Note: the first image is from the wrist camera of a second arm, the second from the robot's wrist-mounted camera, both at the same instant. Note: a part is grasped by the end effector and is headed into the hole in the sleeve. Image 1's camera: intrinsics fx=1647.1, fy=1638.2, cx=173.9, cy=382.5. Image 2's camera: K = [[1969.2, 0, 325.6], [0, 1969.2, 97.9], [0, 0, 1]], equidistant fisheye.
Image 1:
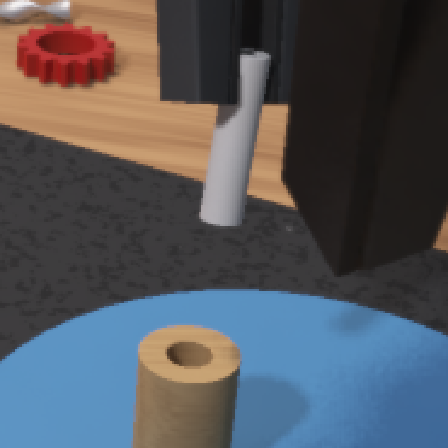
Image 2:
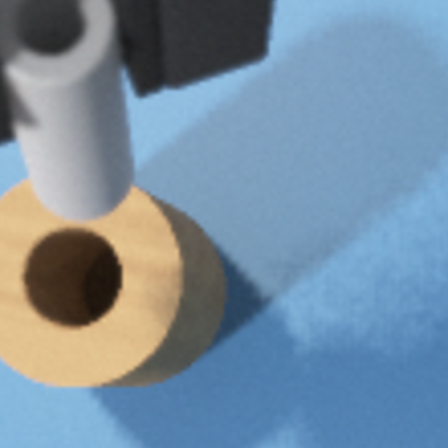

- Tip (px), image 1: [220, 219]
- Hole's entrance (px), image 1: [189, 353]
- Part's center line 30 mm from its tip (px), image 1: [247, 60]
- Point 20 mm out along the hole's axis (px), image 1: [197, 263]
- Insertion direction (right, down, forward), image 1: [-0.07, 0.81, 0.58]
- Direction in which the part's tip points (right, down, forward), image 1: [-0.15, 0.91, 0.38]
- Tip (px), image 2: [82, 170]
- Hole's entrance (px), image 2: [72, 277]
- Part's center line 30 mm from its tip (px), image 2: [52, 30]
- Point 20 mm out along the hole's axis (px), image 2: [18, 263]
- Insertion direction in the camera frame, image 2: [0.09, 0.14, 0.99]
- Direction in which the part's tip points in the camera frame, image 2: [-0.05, 0.32, 0.95]
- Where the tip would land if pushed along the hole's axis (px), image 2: [141, 200]
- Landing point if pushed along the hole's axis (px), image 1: [210, 331]
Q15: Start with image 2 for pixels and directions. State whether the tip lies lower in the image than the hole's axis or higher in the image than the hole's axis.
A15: Higher
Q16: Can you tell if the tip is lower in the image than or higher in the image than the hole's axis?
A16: Higher
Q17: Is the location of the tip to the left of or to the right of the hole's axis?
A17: Right
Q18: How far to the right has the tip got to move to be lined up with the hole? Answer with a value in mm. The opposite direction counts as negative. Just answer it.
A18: -6.1
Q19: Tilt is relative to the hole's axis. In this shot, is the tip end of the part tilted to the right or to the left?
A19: It's tilted to the left.
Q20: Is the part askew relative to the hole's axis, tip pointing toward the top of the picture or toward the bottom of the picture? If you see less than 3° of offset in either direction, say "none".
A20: Down
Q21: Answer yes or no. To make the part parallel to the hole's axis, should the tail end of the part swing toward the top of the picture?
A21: No
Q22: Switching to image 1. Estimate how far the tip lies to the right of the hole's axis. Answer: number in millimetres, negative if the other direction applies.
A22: 3.5
